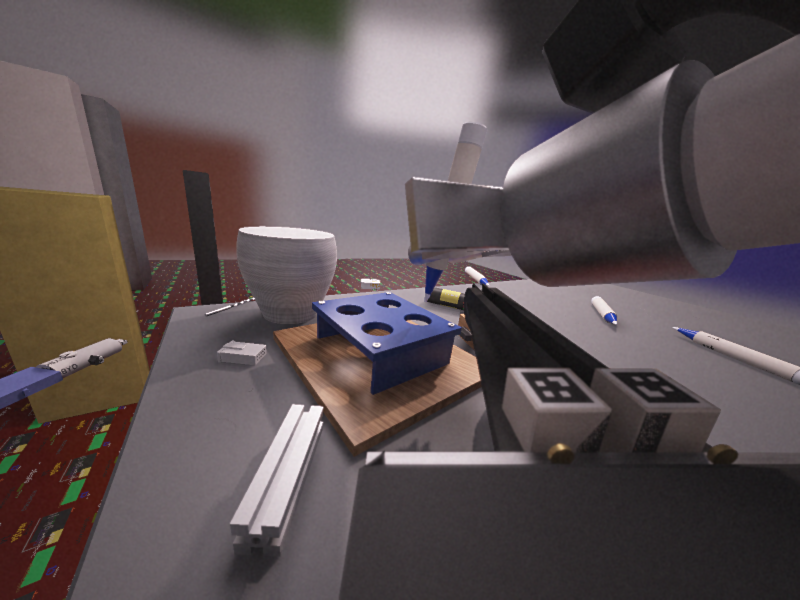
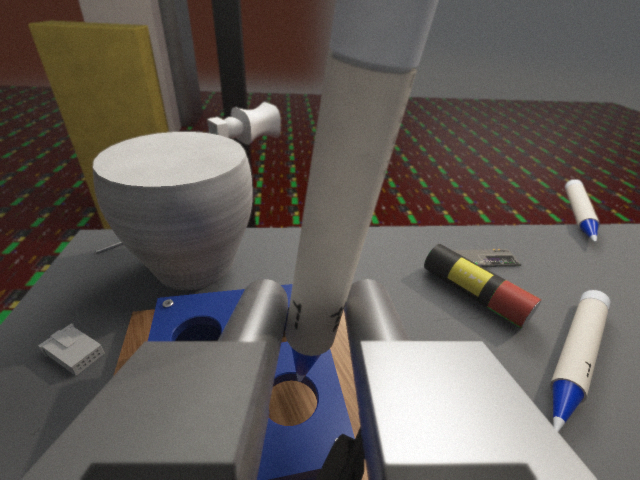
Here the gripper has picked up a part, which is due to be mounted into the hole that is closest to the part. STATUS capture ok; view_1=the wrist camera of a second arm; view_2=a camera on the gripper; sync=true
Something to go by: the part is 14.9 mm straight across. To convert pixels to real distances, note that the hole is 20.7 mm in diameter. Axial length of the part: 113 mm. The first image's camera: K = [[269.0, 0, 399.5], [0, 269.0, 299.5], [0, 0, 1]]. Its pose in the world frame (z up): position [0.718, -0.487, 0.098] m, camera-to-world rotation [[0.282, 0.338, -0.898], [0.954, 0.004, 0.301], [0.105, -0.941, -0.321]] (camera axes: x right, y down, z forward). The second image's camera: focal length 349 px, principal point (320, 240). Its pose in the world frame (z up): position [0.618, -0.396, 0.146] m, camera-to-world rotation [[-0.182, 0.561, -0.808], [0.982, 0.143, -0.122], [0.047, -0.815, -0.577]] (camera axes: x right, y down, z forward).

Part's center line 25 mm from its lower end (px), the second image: (309, 336)
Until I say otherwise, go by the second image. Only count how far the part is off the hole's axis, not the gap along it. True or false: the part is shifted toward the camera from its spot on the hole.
True
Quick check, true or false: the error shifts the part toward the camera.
True
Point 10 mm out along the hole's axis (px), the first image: (419, 306)
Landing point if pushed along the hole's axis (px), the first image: (422, 319)
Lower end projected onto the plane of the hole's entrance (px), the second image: (299, 401)
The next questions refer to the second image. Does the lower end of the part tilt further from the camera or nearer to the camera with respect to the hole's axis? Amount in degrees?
4° further
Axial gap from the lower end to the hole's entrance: 14 mm
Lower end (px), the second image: (299, 379)
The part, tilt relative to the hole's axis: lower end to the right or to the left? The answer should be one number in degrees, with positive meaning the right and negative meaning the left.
-6
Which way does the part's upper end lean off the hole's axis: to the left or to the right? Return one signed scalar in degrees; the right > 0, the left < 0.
+6
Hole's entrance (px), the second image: (290, 397)
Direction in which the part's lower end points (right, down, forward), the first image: [-0.23, 0.92, 0.32]
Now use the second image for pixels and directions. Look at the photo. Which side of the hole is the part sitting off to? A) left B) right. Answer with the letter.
B
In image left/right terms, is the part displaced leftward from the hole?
No
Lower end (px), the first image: (425, 301)
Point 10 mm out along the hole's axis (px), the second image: (290, 381)
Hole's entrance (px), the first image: (417, 319)
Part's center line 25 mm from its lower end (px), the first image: (434, 268)
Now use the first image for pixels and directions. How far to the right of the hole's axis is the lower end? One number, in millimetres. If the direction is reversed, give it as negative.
+4
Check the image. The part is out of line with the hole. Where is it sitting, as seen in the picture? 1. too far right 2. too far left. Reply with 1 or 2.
1
